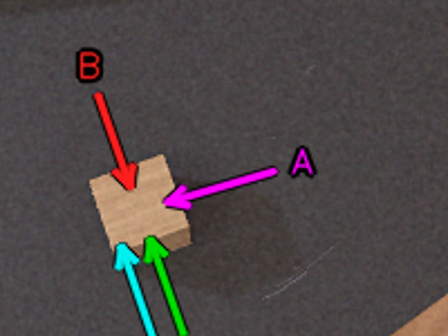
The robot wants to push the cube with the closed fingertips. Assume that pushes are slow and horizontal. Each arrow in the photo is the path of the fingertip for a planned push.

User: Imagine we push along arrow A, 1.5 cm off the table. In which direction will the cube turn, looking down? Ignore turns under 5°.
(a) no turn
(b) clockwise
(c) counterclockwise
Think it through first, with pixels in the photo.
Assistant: The push goes from [274, 171] to [168, 202].
In the photo, it goes mostly left.
The center of mass is at [140, 212].
The push's line passes through the center of mass.
Pushing left, through the center of mass, slides it with almost no turn.
Answer: a
